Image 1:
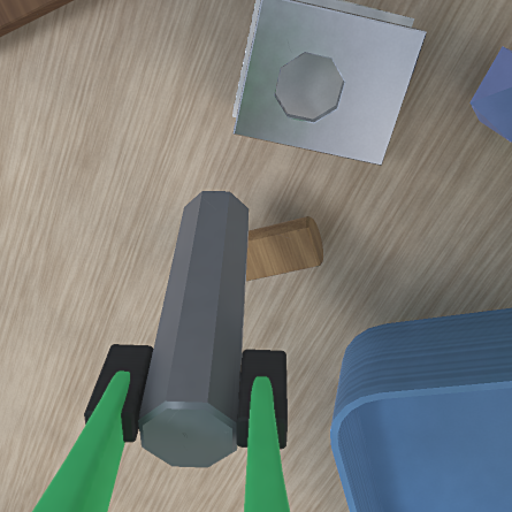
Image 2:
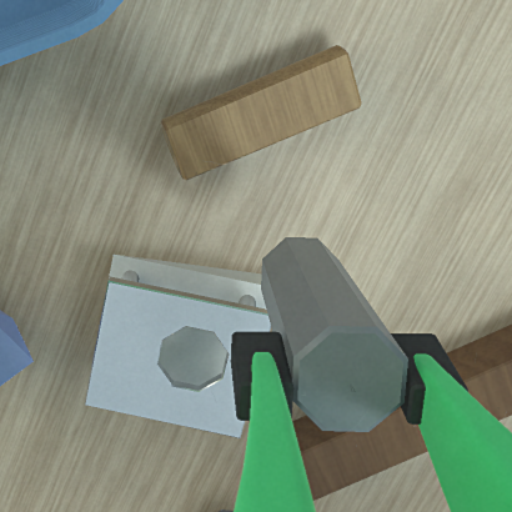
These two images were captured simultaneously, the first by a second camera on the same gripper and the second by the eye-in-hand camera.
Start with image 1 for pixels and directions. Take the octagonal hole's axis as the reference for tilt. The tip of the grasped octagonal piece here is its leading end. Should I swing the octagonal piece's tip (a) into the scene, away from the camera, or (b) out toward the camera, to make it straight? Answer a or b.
a
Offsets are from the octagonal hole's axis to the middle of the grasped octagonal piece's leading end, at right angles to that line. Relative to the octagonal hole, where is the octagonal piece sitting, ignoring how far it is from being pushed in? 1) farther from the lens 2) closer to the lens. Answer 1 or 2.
1
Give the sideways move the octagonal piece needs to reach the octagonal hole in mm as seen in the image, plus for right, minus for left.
+27.4 mm
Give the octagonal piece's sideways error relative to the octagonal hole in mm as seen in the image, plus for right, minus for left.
-27.4 mm
